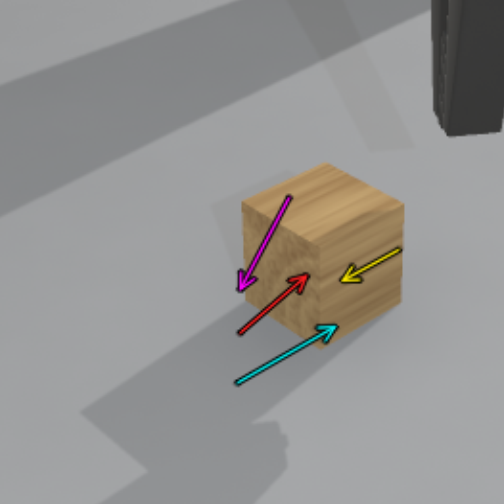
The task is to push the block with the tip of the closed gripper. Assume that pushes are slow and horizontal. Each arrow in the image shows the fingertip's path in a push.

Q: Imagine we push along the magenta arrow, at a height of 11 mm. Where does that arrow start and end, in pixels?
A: From (289, 197) to (240, 288)

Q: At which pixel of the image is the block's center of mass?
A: (323, 253)

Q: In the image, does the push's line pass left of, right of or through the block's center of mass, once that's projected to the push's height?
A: Left of it

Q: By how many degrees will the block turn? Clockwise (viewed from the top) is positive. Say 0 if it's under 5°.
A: -29
